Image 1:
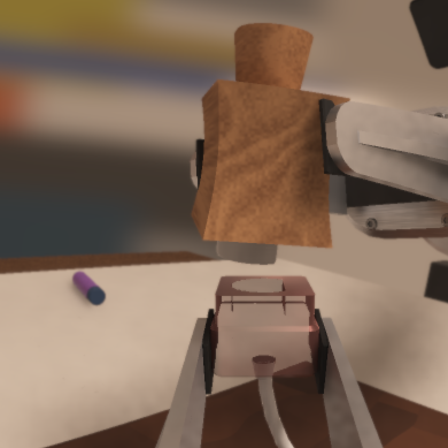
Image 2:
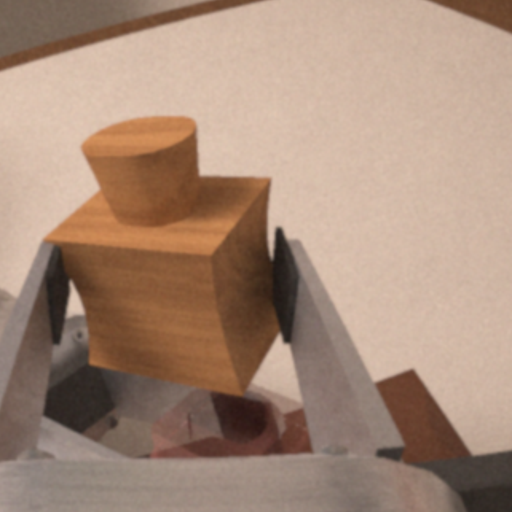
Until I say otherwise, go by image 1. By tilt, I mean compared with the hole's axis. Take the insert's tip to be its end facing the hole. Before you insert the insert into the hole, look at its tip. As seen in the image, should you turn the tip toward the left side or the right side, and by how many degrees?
The right side, 6 degrees
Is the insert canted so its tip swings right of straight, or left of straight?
Left
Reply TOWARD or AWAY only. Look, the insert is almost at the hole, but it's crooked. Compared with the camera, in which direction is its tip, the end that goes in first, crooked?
AWAY
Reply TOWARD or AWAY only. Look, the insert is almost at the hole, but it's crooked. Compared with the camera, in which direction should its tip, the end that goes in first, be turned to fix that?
TOWARD
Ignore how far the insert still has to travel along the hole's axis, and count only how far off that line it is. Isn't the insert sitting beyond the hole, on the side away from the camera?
No
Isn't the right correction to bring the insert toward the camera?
No
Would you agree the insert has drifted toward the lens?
Yes
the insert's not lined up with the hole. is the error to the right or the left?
to the left
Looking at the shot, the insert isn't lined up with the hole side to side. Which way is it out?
Left
